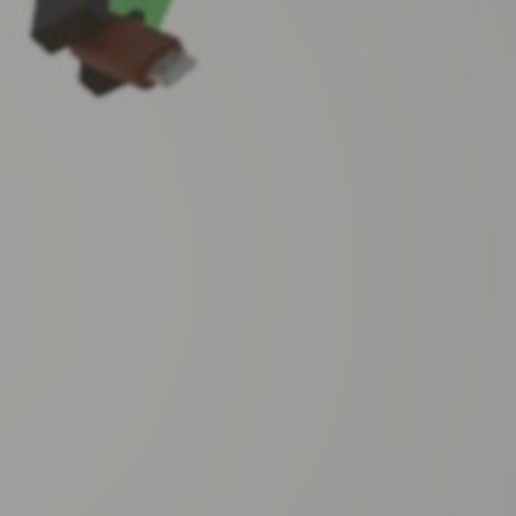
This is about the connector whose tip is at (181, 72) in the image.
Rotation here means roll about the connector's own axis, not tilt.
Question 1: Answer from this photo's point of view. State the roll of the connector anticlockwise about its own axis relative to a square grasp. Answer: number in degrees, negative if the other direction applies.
-15.8
